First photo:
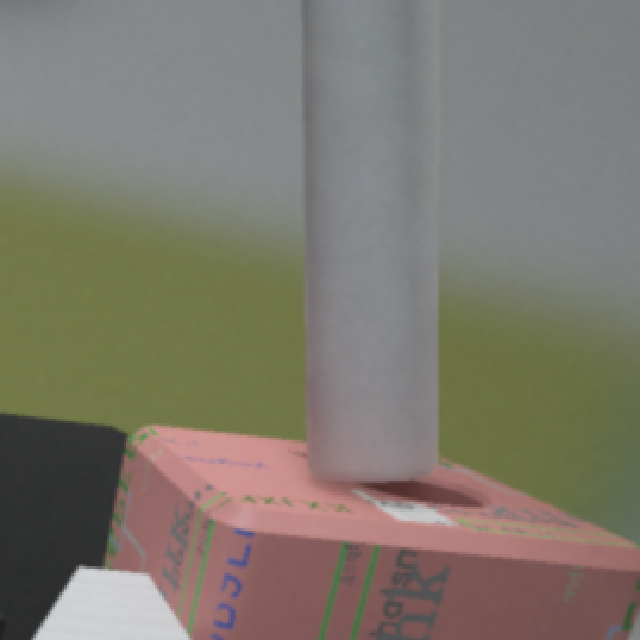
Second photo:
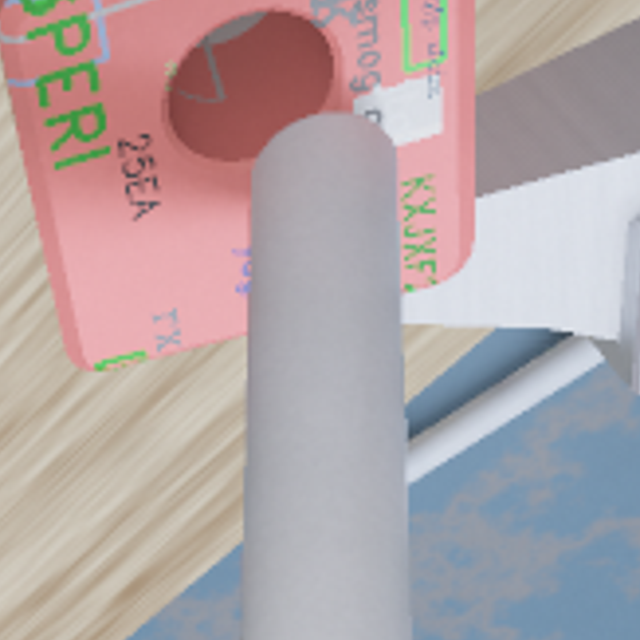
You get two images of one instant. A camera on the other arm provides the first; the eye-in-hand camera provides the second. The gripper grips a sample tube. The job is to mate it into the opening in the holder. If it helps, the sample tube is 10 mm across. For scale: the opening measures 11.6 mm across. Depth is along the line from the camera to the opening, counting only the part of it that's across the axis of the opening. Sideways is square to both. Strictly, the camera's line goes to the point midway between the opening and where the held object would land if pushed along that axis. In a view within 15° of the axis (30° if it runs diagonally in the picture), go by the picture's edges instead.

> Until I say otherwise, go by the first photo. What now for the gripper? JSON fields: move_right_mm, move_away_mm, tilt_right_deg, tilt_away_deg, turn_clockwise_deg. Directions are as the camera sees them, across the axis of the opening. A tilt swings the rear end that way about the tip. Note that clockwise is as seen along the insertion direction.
{"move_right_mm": 3.4, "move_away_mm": 6.9, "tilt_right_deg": 13, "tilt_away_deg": -4, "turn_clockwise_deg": 0}
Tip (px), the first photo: (370, 475)
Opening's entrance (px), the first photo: (413, 485)
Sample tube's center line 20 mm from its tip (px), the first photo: (369, 238)
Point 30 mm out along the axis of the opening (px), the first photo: (507, 136)
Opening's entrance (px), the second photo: (251, 92)
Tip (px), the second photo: (322, 161)
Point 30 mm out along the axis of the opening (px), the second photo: (328, 340)
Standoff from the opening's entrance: 1 mm
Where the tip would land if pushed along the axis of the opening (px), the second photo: (319, 151)
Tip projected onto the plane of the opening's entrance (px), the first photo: (366, 491)
